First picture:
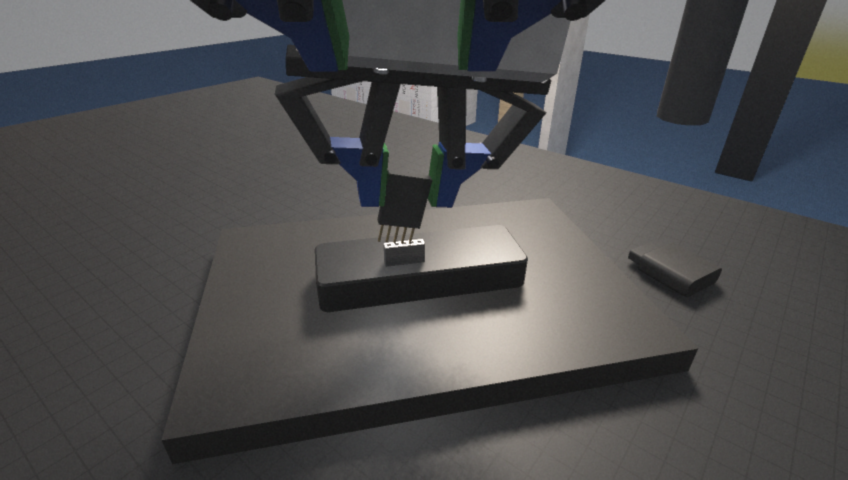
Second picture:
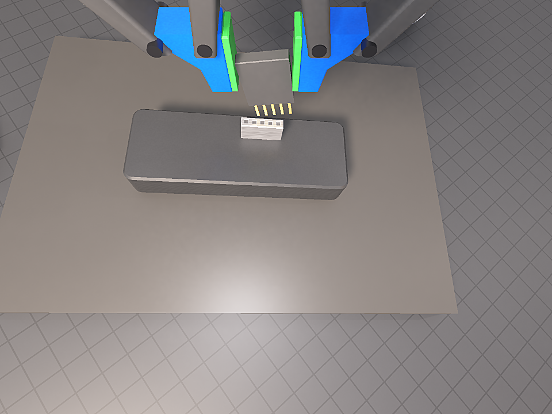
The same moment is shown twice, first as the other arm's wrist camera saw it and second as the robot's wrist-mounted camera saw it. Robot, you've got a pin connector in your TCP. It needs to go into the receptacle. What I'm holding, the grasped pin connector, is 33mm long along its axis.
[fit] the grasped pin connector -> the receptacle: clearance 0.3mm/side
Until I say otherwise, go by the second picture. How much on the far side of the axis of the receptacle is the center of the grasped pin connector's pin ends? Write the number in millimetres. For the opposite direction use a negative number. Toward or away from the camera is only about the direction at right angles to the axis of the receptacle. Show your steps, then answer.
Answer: The second picture: tip at [274, 113], receptacle at [262, 122]
The first picture: tip at [394, 242], receptacle at [404, 243]
Let g be the gap along the axis, d the offset away from the second picture's camera, and s the offset to the right in the second picture
s ≈ 4.7 mm
In the second picture it looks 4.3 mm out along the axis: 0.56 g + 0.83 d - 0.02 s = 4.3
In the first picture it looks 0.4 mm out along the axis: 0.85 g - 0.53 d - 0.04 s = 0.4
Solving: g = 2.8 mm, d = 3.4 mm
Answer: +3.4
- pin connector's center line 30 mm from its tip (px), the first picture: [408, 180]
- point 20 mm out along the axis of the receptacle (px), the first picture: [403, 204]
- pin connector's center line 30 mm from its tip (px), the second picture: [262, 61]
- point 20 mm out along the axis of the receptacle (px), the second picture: [265, 92]
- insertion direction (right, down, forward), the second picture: [-0.11, 0.32, 0.94]
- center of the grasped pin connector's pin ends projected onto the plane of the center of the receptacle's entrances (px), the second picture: [273, 117]
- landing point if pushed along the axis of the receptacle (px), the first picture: [394, 247]
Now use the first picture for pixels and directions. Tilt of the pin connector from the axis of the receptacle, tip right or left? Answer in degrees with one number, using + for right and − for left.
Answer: -13
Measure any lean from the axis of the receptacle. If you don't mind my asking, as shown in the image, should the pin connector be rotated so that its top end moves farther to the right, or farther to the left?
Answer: Its top end should move 13° farther to the left.
